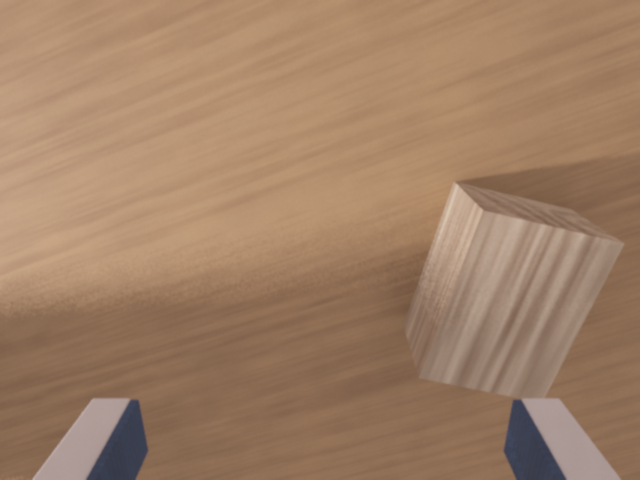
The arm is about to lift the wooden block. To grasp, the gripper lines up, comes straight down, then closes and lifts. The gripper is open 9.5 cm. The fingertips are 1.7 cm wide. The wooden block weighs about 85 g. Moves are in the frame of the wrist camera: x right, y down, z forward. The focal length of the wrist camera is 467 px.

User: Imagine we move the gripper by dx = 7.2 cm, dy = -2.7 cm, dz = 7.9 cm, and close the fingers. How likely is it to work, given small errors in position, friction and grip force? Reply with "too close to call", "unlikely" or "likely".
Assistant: likely

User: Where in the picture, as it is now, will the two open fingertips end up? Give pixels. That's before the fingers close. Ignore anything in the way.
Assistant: [378, 290] and [599, 289]

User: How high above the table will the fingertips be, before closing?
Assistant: 1.0 cm
